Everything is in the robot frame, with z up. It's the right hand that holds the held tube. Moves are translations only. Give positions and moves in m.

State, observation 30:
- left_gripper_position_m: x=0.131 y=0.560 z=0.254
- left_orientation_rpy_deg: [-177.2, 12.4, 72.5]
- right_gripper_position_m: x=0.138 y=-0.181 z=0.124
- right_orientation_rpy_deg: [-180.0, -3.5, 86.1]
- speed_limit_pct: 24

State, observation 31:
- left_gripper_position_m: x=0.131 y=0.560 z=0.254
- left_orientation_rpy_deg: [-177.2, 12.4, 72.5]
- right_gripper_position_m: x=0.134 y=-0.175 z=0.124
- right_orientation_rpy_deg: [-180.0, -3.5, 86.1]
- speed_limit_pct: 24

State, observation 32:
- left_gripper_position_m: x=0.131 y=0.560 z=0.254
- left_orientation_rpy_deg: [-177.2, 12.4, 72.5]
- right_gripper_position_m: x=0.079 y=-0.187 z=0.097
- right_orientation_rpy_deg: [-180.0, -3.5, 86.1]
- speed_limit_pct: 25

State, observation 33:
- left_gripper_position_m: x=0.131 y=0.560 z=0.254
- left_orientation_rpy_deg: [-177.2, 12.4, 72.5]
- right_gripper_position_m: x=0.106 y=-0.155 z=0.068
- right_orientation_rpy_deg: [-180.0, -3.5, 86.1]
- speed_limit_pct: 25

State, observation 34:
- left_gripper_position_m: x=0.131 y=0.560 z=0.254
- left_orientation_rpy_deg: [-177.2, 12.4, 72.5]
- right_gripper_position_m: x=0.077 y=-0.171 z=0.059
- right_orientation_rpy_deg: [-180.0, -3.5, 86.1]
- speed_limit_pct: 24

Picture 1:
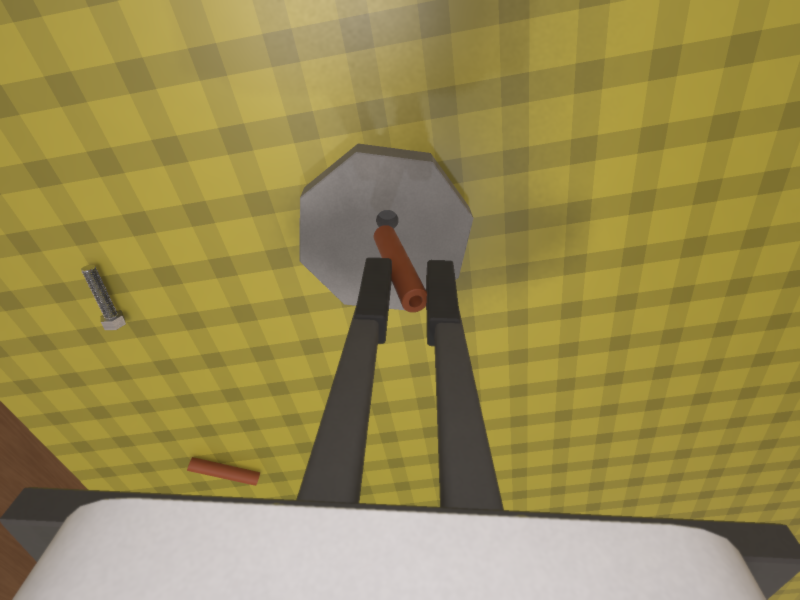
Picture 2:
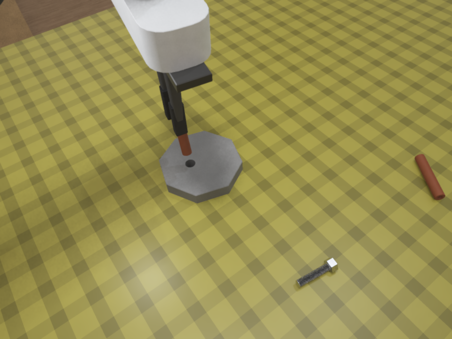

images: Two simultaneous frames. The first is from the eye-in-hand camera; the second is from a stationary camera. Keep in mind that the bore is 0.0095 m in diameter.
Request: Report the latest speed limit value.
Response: 24%

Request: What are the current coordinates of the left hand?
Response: x=0.131 y=0.560 z=0.254
